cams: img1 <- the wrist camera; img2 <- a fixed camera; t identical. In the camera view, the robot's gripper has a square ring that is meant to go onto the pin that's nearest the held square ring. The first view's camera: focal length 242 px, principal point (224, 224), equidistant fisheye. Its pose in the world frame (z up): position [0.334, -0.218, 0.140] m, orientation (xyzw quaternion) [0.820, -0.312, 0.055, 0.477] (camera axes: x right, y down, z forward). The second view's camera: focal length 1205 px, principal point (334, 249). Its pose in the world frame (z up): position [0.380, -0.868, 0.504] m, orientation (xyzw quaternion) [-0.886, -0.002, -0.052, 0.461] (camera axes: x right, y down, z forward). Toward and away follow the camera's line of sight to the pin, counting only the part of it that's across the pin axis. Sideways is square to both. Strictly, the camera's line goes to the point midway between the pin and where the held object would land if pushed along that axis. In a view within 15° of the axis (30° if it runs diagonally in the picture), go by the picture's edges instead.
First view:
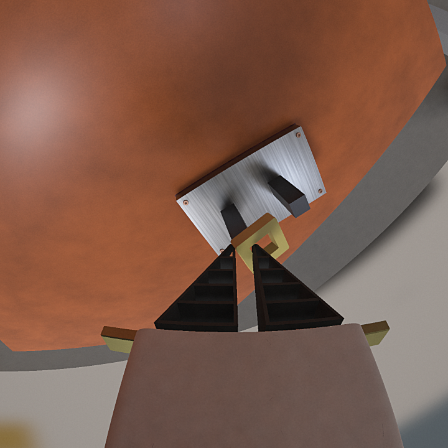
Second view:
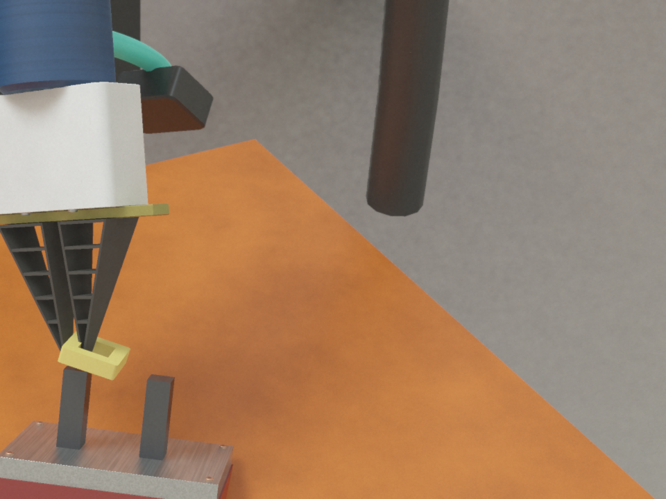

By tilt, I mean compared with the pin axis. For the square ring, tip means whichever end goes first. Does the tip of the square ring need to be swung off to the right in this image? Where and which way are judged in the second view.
Yes.

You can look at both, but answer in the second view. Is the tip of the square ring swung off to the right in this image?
No.

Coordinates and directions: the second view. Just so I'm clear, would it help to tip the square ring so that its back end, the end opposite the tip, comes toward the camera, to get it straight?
No

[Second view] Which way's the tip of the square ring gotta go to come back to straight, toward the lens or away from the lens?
Toward

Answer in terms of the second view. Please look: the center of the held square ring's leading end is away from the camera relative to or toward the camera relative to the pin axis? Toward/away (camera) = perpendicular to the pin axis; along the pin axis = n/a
Toward

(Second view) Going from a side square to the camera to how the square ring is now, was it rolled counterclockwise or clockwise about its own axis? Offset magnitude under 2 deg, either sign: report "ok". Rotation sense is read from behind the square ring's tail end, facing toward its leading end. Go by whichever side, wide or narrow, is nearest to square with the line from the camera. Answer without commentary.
Clockwise

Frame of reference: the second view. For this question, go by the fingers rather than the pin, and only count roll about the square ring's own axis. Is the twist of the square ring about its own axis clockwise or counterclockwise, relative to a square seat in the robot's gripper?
Counterclockwise
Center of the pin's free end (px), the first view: (243, 240)
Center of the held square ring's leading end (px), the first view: (257, 241)
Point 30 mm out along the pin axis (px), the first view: (256, 268)
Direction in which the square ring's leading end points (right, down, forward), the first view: [-0.40, -0.43, 0.81]
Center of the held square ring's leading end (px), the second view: (92, 362)
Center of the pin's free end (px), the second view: (78, 367)
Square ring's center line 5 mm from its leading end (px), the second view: (95, 353)
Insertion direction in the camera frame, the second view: [-0.12, 0.98, 0.13]
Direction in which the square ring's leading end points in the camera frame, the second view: [-0.32, 0.92, 0.23]
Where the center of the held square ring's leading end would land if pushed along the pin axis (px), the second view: (91, 371)
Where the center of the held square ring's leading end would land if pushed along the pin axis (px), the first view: (255, 237)

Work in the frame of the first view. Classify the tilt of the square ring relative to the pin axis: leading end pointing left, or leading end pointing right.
Left
